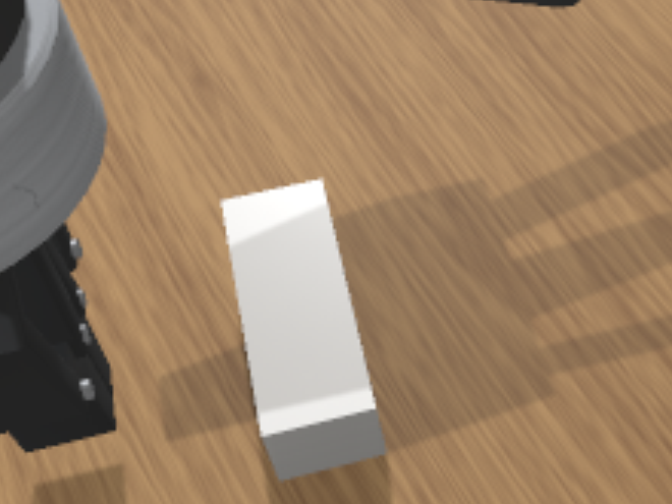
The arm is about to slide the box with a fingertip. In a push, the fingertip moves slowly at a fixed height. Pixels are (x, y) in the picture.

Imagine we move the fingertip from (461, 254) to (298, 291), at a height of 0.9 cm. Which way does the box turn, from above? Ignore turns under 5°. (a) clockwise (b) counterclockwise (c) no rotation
b
